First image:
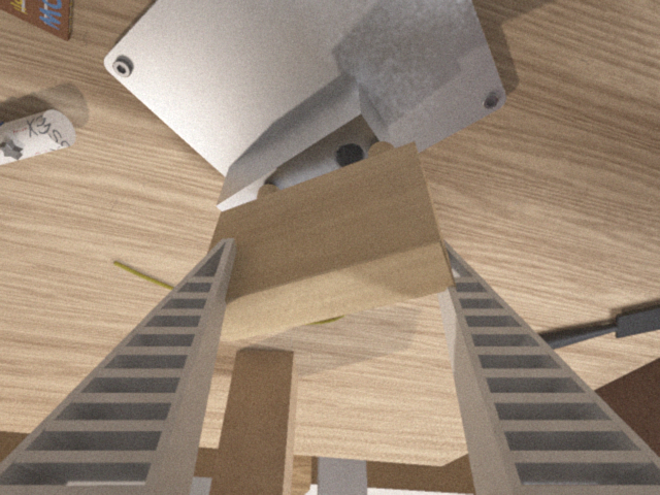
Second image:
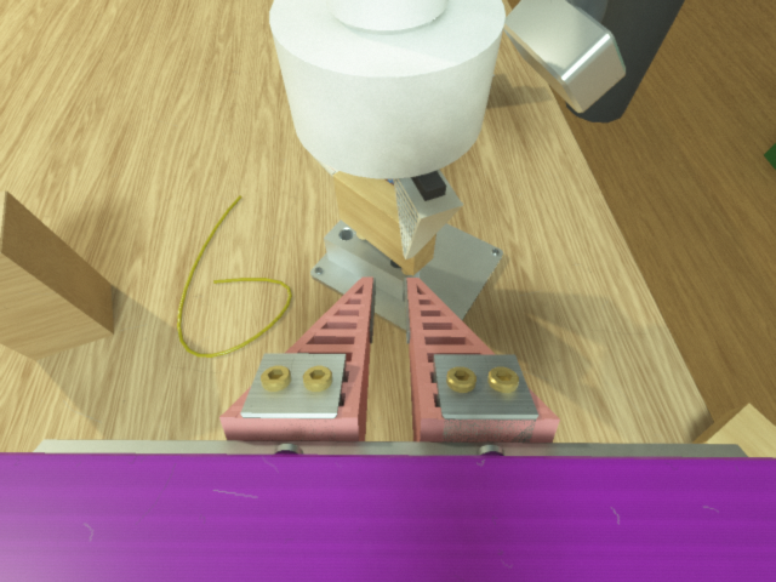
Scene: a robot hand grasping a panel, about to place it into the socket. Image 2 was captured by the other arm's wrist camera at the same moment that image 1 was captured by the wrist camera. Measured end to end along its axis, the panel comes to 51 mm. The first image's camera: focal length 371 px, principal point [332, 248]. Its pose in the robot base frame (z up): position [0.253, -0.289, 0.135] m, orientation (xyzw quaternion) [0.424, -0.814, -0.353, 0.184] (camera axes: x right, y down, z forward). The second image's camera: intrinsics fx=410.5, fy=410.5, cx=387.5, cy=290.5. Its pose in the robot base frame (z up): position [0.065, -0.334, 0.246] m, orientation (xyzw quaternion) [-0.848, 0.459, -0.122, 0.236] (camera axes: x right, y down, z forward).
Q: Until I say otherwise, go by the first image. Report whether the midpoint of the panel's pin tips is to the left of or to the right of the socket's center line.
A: right

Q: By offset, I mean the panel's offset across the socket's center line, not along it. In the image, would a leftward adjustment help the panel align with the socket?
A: Yes

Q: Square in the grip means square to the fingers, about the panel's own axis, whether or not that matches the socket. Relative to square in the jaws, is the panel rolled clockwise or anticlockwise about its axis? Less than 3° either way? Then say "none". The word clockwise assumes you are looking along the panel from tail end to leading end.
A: anticlockwise

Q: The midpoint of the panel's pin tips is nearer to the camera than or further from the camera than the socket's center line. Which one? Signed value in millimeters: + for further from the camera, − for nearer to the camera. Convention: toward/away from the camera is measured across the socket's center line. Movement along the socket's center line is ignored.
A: -7.3

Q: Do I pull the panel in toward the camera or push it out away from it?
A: Push it out away from the camera, 7.3 mm.

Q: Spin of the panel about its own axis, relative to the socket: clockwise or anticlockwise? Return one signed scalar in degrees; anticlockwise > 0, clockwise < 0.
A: -11

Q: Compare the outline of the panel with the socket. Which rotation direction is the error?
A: Clockwise
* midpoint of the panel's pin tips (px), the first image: [323, 174]
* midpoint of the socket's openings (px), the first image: [301, 186]
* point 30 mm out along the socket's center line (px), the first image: [295, 249]
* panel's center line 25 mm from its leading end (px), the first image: [320, 225]
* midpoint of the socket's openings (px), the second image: [371, 247]
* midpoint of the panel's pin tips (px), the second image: [385, 251]
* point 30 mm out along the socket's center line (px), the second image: [369, 217]
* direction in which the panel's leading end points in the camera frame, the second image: [0.01, 0.52, 0.85]
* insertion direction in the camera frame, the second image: [0.01, 0.51, 0.86]
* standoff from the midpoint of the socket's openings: 1.9 mm
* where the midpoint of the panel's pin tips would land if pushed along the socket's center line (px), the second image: [385, 253]
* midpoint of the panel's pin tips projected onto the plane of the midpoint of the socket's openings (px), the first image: [323, 170]
